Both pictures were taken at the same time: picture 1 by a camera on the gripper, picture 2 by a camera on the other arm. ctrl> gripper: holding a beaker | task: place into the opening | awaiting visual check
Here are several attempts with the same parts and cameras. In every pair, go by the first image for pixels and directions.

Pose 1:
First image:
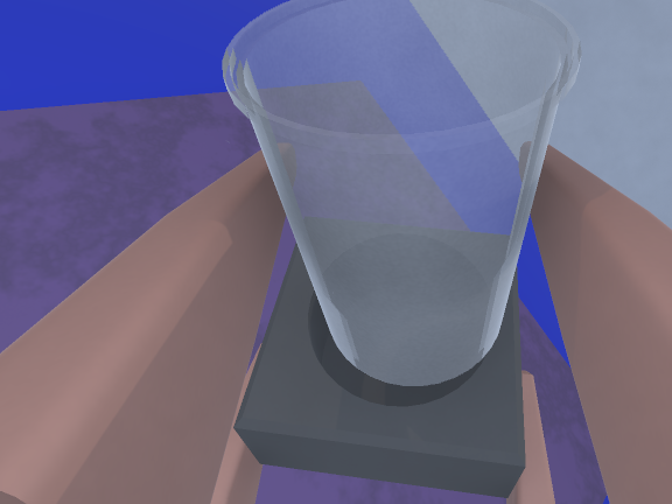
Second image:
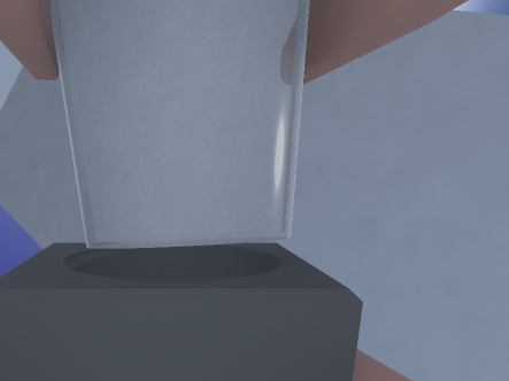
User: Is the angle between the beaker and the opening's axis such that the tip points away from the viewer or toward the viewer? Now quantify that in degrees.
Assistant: 6° toward

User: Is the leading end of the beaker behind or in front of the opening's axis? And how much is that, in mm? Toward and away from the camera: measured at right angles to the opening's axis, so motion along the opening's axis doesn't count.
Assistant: 0 mm
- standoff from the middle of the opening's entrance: 3 mm

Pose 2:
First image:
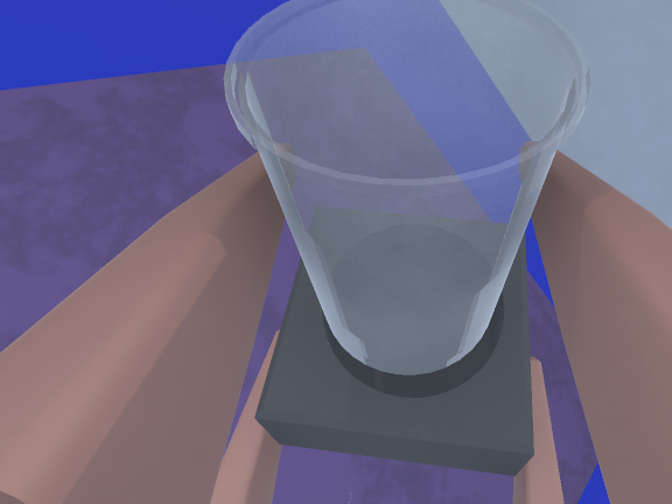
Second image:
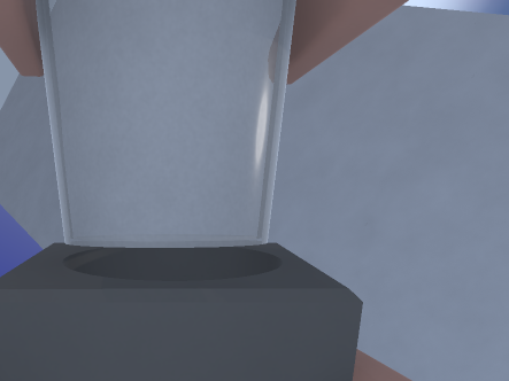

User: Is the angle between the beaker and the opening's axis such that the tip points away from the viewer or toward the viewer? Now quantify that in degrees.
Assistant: 5° toward

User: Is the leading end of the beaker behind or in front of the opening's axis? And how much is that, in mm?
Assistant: 1 mm behind
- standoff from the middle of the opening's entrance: 3 mm

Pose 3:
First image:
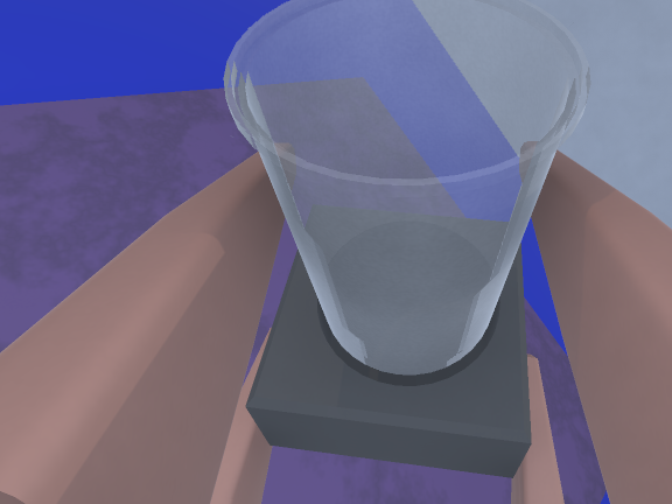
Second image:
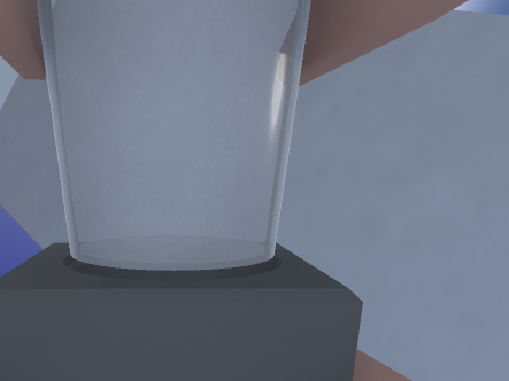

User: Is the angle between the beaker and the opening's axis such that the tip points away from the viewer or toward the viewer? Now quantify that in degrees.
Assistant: 0°

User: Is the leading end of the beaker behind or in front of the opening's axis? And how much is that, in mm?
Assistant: 0 mm
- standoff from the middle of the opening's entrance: 1 mm
